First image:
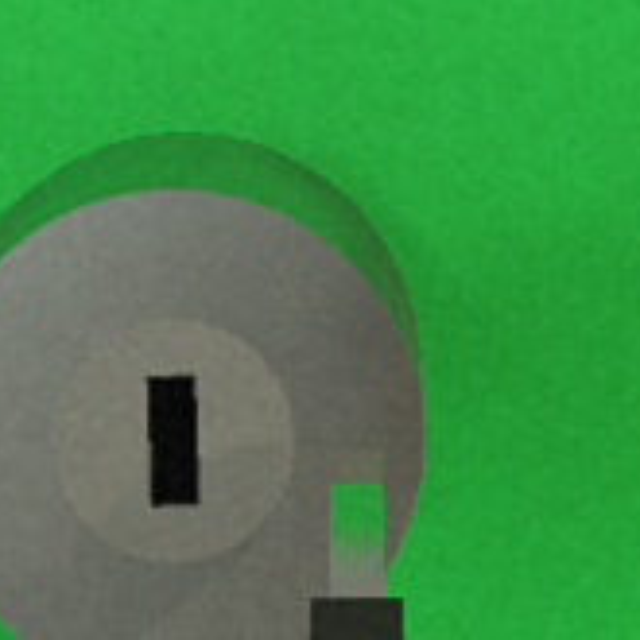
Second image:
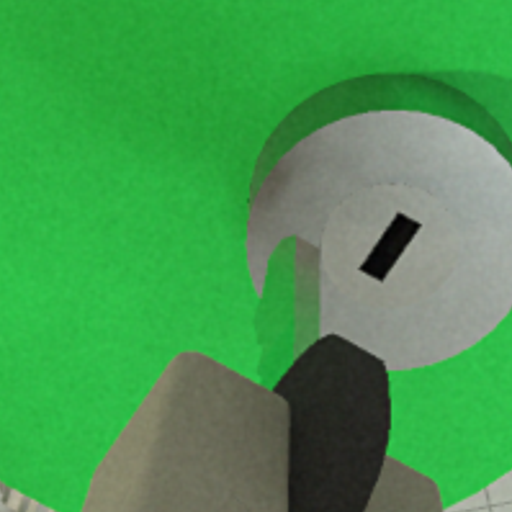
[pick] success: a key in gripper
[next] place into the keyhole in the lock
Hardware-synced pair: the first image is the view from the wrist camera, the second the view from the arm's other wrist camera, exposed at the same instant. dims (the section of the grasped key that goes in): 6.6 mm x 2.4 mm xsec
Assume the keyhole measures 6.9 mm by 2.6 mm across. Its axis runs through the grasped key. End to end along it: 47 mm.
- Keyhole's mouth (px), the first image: [173, 440]
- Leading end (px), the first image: [356, 470]
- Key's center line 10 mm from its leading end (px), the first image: [356, 578]
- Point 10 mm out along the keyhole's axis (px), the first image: [158, 537]
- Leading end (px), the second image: [286, 255]
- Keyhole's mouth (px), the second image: [390, 247]
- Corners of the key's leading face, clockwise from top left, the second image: [281, 239], [304, 253], [292, 270], [268, 257]
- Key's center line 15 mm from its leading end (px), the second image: [284, 342]
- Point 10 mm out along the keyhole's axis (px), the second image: [394, 300]
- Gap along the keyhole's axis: 8.0 mm
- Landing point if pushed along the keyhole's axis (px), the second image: [287, 213]
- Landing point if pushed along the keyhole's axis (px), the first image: [356, 396]
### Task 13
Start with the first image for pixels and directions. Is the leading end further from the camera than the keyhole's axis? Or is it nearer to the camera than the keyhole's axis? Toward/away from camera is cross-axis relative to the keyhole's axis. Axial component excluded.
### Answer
Nearer
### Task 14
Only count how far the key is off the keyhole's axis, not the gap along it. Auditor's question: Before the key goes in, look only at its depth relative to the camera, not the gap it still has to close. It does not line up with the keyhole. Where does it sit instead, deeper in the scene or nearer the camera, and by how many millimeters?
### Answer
Nearer the camera, 3.0 mm
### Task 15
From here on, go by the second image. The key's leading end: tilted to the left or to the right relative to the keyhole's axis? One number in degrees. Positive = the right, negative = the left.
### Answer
0
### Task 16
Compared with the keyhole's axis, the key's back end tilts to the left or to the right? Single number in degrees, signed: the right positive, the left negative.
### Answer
0
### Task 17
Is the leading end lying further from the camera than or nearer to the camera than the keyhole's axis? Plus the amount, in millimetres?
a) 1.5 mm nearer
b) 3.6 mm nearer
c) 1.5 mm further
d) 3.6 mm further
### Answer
b
